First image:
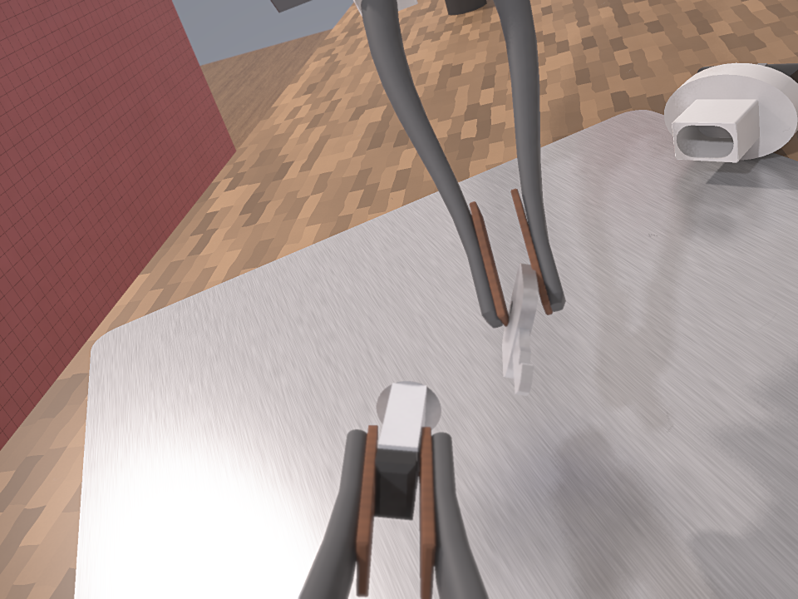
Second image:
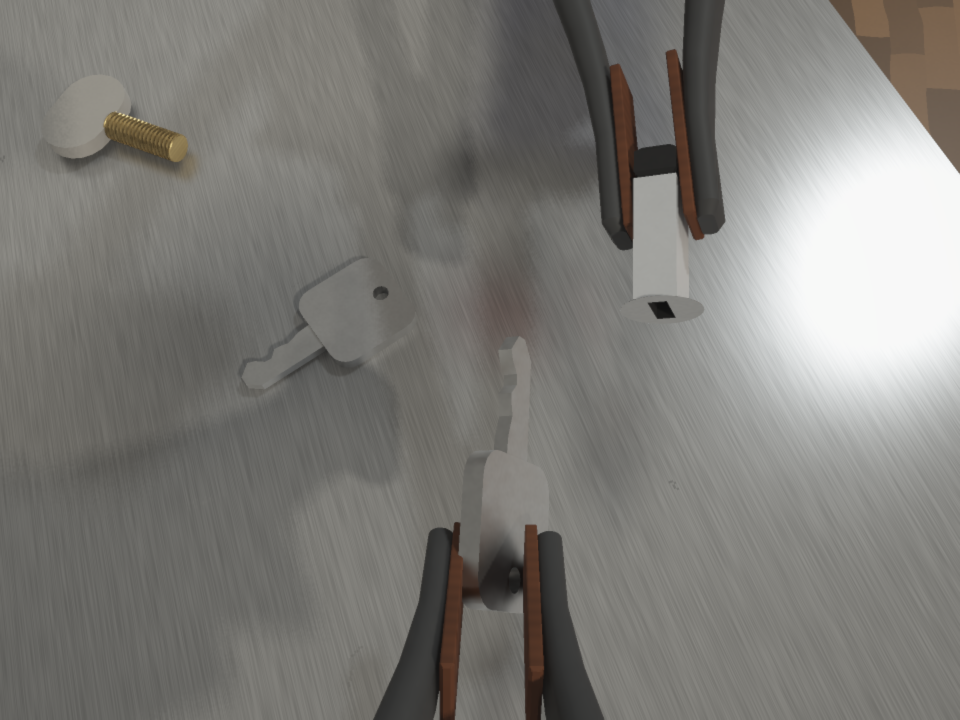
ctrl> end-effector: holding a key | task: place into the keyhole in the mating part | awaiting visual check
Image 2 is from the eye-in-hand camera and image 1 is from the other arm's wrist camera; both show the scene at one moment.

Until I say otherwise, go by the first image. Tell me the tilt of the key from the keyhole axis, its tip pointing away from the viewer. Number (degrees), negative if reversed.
0

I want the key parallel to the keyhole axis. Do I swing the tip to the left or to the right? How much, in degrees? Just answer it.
0 degrees

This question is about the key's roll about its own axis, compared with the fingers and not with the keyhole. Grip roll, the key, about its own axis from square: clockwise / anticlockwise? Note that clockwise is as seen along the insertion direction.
Anticlockwise

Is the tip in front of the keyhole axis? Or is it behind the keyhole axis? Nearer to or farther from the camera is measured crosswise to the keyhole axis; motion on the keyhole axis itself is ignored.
In front

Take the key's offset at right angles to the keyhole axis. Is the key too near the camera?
Yes

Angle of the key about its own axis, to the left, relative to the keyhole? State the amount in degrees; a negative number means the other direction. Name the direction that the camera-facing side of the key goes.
-7

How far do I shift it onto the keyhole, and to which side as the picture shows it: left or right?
23.5 mm to the left
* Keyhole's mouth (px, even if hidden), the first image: (408, 409)
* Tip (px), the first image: (525, 387)
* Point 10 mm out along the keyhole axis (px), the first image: (413, 384)
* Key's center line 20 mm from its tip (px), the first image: (521, 342)
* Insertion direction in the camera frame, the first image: [-0.11, 0.40, -0.91]
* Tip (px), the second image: (515, 338)
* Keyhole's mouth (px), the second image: (661, 310)
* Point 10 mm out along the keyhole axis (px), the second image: (662, 369)
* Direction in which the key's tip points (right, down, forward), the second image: [0.05, -0.96, 0.28]
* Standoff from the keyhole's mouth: 4.8 mm
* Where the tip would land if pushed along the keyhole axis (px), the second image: (516, 311)
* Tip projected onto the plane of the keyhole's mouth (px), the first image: (526, 399)
